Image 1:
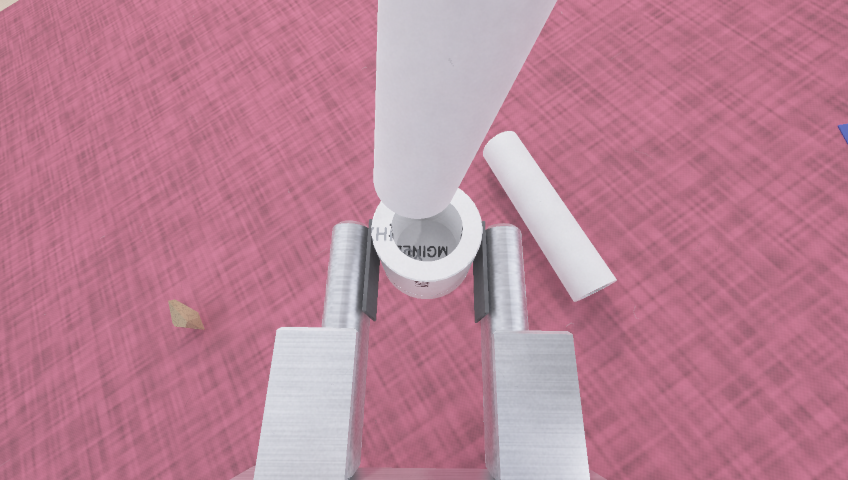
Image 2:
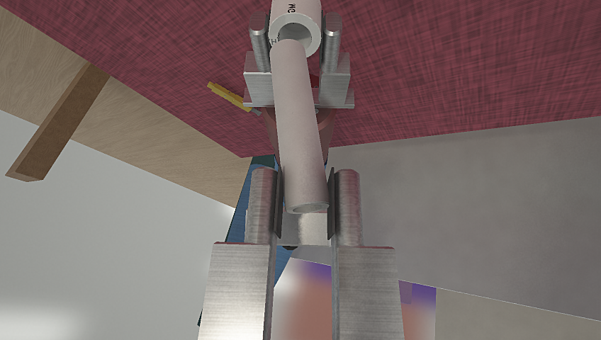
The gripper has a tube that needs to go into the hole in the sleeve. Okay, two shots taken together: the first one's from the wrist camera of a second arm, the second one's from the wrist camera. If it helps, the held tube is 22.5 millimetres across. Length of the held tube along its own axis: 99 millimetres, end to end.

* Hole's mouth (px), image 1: [427, 227]
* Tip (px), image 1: [415, 180]
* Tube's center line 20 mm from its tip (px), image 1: [427, 136]
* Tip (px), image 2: [287, 54]
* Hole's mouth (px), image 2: [294, 38]
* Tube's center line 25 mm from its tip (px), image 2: [291, 86]
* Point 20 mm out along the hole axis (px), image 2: [293, 61]
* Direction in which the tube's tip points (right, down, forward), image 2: [-0.12, -0.93, 0.34]
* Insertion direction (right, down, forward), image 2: [0.03, -0.93, 0.37]
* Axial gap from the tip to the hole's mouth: 20.2 mm
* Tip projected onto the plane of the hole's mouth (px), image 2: [289, 31]
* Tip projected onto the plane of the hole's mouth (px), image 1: [416, 211]
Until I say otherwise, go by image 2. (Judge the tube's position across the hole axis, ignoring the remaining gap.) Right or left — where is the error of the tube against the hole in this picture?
Left
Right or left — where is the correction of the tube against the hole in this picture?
Right
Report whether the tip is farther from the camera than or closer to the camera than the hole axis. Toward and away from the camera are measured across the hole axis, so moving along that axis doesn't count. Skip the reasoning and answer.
Closer
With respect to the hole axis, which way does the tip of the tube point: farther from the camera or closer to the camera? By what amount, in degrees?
0.4° closer
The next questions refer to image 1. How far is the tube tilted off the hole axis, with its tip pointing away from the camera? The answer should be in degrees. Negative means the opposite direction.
+1.7
